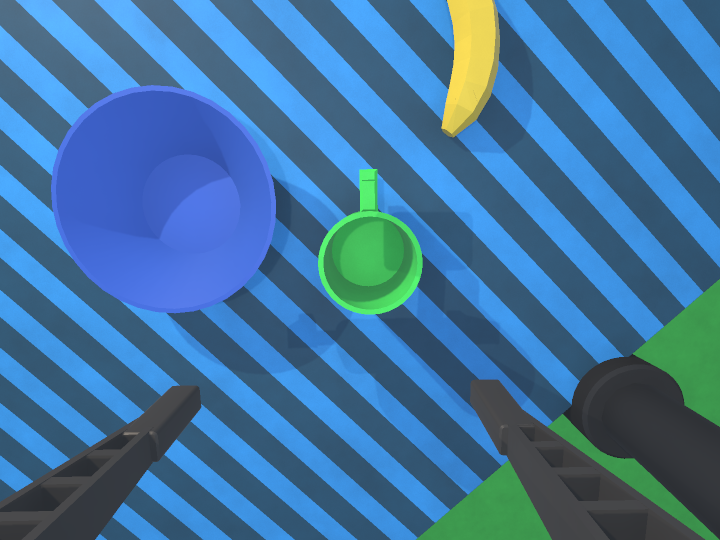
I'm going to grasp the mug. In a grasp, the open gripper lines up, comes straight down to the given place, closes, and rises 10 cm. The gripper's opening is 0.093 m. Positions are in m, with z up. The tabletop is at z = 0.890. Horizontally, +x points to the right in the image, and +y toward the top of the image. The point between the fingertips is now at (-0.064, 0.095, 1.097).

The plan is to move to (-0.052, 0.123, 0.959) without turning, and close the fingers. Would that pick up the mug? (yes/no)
yes

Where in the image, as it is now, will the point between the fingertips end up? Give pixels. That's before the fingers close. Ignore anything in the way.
(364, 260)

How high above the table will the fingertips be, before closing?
0.069 m
